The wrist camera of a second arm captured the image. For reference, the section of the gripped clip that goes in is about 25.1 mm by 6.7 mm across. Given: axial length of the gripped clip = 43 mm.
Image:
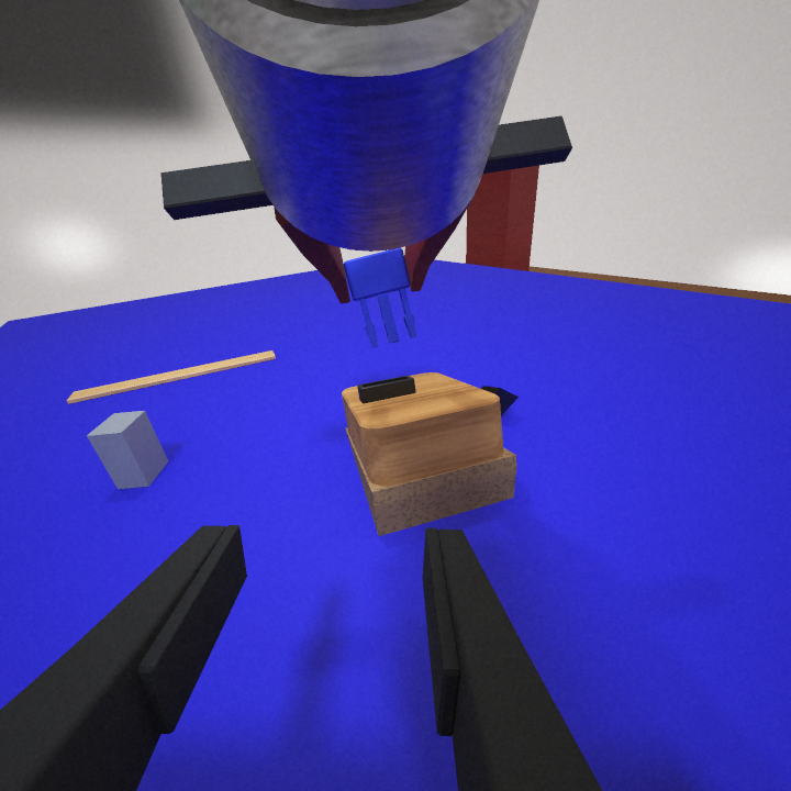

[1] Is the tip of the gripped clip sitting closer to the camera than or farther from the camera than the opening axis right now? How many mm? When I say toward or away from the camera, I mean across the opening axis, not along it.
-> Unclear from this view: somewhere between 18.0 mm closer and 4.0 mm closer. A closer look or another angle would help.
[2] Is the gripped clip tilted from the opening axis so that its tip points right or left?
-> right
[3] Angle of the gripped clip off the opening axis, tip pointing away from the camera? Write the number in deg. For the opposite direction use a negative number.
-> 0
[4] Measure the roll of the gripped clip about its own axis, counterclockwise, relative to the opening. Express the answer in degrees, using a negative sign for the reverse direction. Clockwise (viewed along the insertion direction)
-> -9
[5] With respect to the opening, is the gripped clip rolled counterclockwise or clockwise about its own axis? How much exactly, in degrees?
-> clockwise, 9 deg
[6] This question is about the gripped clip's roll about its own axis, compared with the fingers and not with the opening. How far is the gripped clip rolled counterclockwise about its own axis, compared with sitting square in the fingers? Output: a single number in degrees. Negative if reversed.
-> 0
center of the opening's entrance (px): [385, 381]
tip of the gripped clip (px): [394, 342]
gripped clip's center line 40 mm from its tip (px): [373, 261]
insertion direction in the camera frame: [0.14, 0.96, 0.24]
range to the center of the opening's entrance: 20.1 cm
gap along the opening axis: 22.2 mm
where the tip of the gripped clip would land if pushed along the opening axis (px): [400, 384]
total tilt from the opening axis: 6 deg
